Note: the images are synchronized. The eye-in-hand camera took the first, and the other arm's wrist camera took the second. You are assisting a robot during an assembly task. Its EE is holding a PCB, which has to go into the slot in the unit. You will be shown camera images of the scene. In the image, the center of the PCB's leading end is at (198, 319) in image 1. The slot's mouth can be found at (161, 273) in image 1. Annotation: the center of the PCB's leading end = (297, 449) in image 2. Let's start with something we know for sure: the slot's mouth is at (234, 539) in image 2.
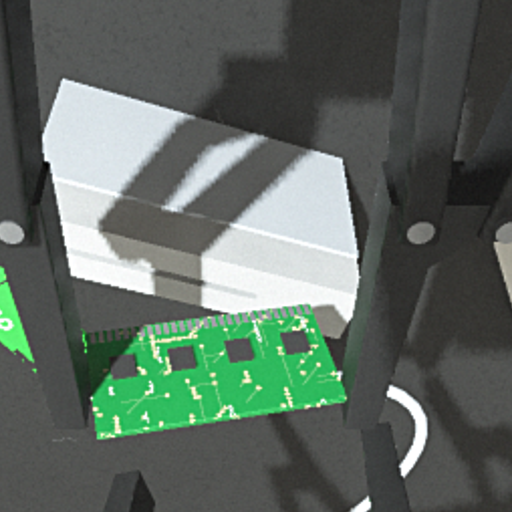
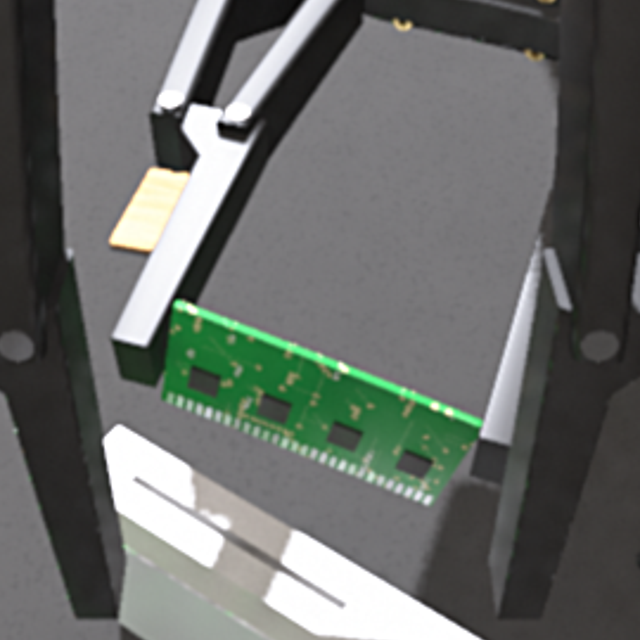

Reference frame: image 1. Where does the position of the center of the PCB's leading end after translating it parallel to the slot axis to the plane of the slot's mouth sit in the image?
(202, 250)

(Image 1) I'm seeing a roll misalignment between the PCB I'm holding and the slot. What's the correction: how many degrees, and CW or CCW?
16° CW

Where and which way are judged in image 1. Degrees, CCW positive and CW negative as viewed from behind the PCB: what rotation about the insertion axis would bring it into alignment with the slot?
-16°

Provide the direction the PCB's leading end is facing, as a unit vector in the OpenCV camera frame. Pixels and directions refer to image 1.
[-0.19, -0.75, 0.63]

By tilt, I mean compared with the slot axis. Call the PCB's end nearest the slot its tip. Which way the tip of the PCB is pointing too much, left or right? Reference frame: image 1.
It points too much to the left.

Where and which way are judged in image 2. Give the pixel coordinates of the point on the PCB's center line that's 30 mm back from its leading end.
(327, 369)

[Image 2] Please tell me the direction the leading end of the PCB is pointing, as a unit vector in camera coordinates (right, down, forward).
[-0.18, 0.37, 0.91]

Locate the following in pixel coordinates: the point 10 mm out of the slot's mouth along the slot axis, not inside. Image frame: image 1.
(158, 296)

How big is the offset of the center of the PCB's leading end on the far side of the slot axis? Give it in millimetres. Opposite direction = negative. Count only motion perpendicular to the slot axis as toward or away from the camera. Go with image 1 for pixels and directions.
-9.3

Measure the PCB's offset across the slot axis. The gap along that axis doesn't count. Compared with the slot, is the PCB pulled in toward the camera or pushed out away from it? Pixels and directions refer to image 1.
Pulled in

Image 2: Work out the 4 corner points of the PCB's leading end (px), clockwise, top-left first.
(167, 395), (429, 498), (426, 505), (164, 401)

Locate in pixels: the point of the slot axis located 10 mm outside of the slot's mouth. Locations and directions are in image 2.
(231, 515)

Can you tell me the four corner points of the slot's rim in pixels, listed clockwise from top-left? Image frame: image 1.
(60, 245), (258, 294), (255, 299), (59, 252)

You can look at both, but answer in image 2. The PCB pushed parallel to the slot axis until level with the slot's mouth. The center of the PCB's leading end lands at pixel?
(299, 523)

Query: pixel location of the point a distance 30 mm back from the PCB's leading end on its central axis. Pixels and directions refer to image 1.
(222, 411)

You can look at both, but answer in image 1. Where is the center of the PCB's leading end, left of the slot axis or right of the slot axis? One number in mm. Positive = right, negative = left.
11.1

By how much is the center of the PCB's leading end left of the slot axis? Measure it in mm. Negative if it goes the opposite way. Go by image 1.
-11.1

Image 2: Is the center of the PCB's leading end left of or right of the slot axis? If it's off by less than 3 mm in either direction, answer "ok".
right

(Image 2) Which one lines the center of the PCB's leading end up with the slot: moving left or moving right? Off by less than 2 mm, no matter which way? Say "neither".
left
